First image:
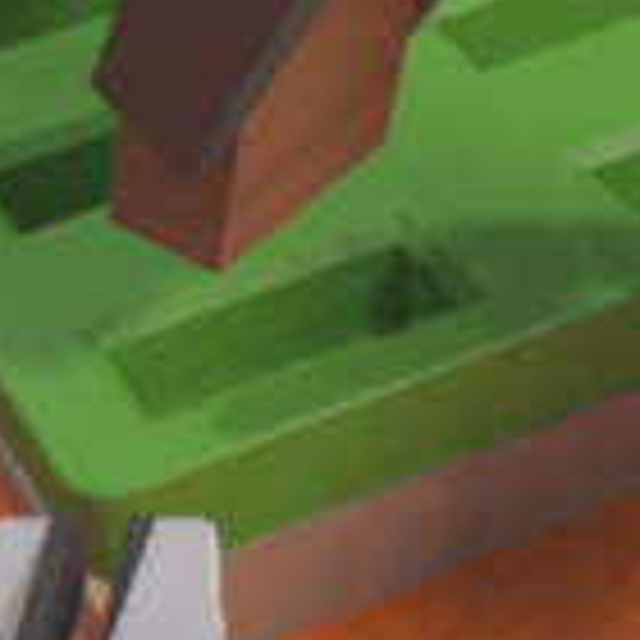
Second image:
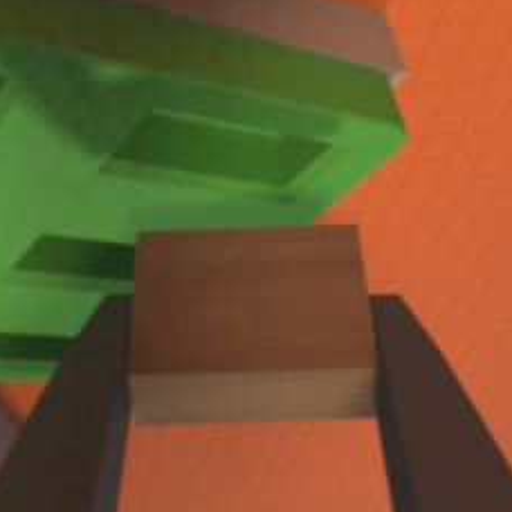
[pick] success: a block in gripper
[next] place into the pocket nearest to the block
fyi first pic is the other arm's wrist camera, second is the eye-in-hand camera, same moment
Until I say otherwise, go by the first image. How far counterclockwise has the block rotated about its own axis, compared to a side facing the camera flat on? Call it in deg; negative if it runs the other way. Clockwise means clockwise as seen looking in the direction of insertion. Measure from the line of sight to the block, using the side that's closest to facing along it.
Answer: -26
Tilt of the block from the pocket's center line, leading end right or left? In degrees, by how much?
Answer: Left, 16°
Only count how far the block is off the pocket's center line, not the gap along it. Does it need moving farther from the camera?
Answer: No.
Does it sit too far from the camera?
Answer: Yes.
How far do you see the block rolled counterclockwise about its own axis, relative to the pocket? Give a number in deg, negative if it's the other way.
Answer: 34
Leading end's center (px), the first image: (252, 180)
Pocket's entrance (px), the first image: (280, 315)
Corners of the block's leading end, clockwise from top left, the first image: (106, 221), (283, 95), (386, 142), (217, 275)
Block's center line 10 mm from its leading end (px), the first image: (267, 91)
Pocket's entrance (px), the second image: (227, 160)
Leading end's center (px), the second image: (247, 254)
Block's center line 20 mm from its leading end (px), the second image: (253, 370)
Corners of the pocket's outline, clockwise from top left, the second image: (157, 117), (337, 152), (286, 197), (111, 168)
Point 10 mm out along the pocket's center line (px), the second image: (240, 214)
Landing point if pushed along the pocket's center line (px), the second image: (226, 163)
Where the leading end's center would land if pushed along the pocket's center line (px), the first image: (273, 312)
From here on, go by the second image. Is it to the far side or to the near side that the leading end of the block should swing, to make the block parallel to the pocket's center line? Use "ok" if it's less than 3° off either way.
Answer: Near side
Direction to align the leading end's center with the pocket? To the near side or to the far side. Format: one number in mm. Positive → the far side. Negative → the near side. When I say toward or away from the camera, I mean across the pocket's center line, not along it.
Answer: -1.0
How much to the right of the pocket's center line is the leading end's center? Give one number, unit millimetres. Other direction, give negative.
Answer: -0.3
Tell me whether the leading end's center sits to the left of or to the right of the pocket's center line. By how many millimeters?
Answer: Left, 0.3 mm
